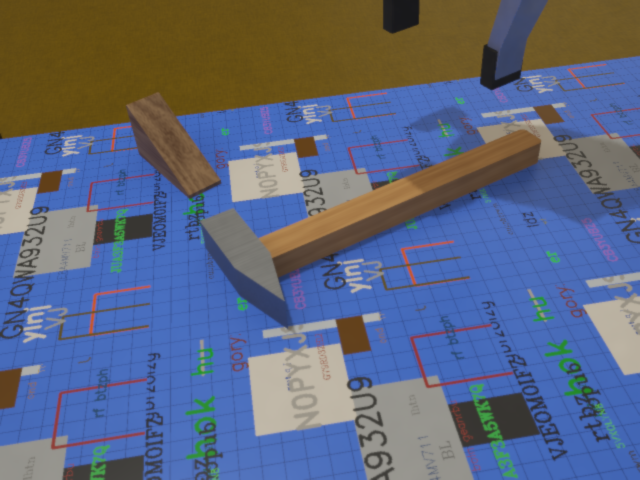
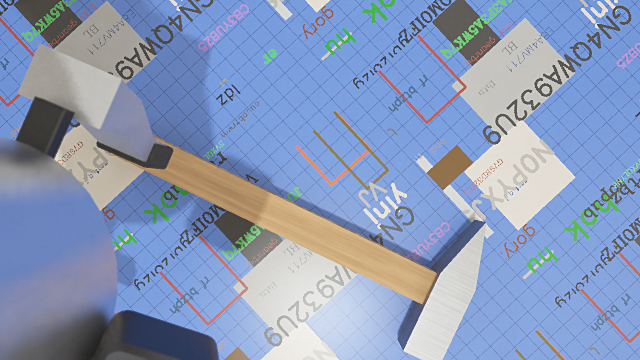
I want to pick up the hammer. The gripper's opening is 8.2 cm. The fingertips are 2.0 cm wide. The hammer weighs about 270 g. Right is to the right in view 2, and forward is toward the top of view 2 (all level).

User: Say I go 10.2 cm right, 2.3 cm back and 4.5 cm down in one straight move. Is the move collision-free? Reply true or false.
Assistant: true
